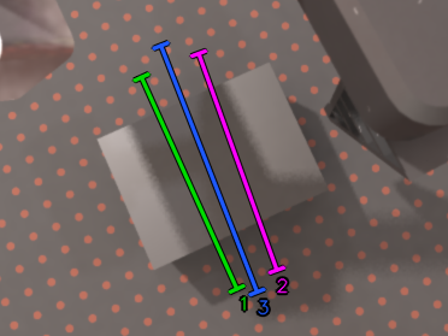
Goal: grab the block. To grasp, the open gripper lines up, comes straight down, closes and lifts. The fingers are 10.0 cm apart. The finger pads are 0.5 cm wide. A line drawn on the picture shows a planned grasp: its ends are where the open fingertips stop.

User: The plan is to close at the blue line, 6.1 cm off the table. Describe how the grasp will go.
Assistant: The fingers miss it, and close on air.
